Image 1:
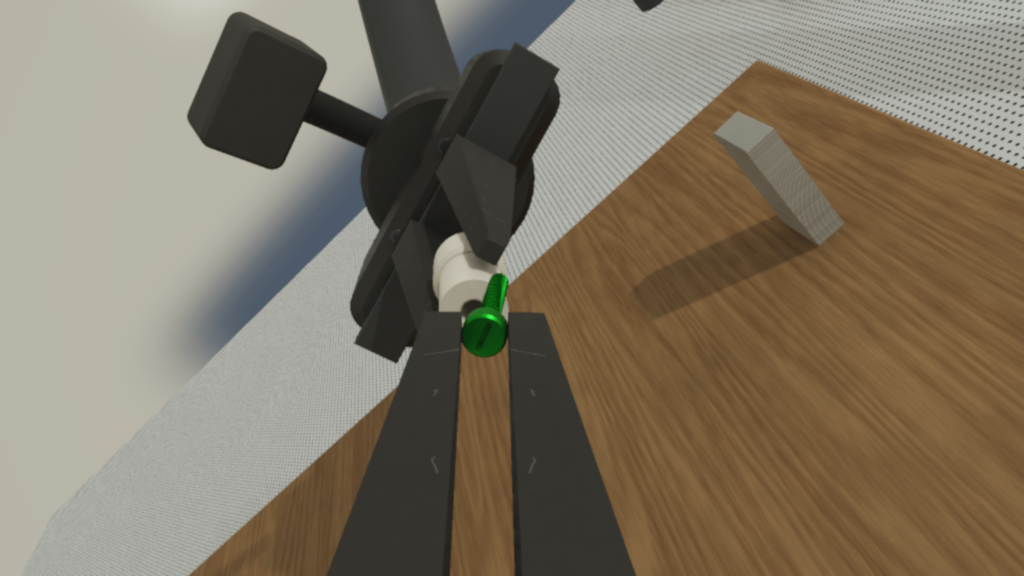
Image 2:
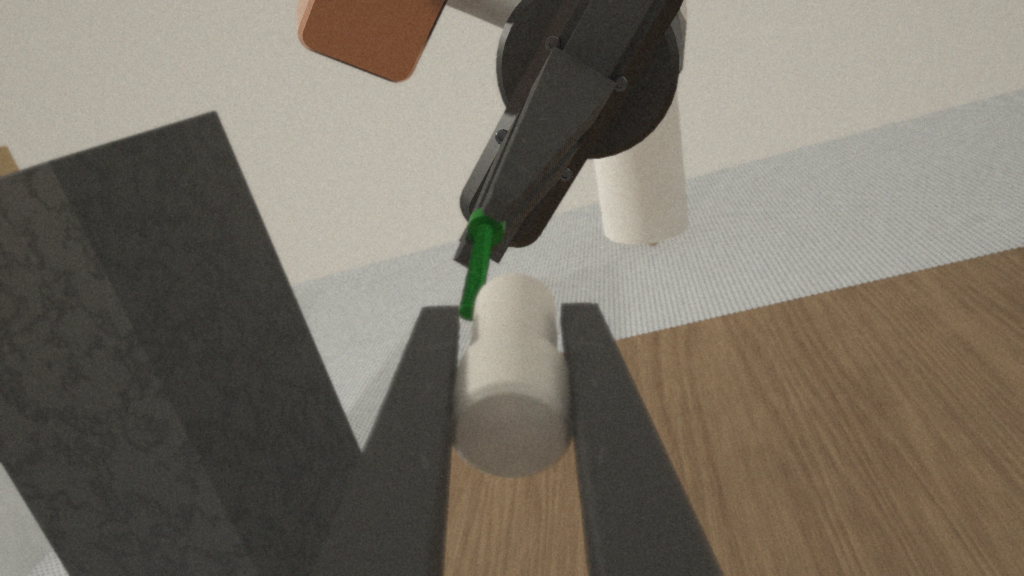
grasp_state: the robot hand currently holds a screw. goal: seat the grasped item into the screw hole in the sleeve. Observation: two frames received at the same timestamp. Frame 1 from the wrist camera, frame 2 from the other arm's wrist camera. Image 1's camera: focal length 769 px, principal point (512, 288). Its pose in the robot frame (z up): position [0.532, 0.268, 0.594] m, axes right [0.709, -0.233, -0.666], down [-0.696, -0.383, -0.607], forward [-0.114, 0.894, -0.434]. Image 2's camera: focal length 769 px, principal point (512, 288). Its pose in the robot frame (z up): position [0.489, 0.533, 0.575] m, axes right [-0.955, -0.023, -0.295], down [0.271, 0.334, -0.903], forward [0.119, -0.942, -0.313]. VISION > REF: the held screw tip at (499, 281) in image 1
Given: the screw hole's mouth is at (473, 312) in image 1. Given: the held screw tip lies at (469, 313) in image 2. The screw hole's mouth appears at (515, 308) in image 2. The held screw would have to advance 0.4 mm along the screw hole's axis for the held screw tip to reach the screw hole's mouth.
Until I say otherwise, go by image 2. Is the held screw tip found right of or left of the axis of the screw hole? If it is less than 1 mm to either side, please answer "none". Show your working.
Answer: Leading end at (469, 313), screw hole at (515, 308)
Gap along the axis ≈ 0.4 mm
Pushed straight in, it lands at (468, 314)
Its miss has a component of 45.7 px left
Scale that way ≈ 5.66 px/mm
Offset = 45.7 / 5.66 = 8.1 mm
Answer: Left
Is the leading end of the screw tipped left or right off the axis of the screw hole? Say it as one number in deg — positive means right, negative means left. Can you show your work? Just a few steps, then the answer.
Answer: Leading end at (469, 313)
30 mm back along its center line: (487, 222)
If it were straight, that would be at (479, 239)
The difference has a component of 7.0 px right
At about 4.76 px/mm, that's 7.0 / 4.76 = 1.5 mm
Its back end leans asin(1.5 / 30) = 3° that way, so its leading end points left
Answer: -3
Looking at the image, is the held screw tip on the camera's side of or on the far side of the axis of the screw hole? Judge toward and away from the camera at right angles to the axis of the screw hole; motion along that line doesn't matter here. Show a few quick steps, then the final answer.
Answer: Image 2: leading end at (469, 313), screw hole at (515, 308)
Image 1: leading end at (499, 281), screw hole at (473, 312)
Let g be the gap along the axis, d the offset away from image 2's camera, and s the offset to the right in image 2
s ≈ -8.1 mm
In image 2 it looks -1.2 mm out along the axis: 0.52 g - 0.86 d - 0.05 s = -1.2
In image 1 it looks -5.6 mm out along the axis: 0.34 g + 0.45 d + 0.83 s = -5.6
Solving: g = 0.5 mm, d = 2.1 mm
Answer: Far side
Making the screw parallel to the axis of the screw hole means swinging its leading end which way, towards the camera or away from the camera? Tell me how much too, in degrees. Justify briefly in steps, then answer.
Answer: Leading end at (469, 313)
30 mm back along its center line: (487, 222)
If it were straight, that would be at (479, 239)
The difference has a component of 18.3 px towards the camera
At about 4.31 px/mm, that's 18.3 / 4.31 = 4.2 mm
Its back end leans asin(4.2 / 30) = 8° that way, so its leading end points away from the camera
Answer: 8° towards
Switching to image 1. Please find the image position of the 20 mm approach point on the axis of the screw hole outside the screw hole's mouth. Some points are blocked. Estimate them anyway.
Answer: (477, 351)
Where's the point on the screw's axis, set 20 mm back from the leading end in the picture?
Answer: (489, 315)
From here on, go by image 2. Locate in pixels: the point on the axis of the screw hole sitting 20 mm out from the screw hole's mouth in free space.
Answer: (517, 256)
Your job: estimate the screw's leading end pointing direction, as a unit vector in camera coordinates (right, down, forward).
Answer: [-0.08, 0.60, -0.79]
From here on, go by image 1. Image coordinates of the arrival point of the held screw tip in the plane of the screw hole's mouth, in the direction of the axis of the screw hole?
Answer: (498, 281)
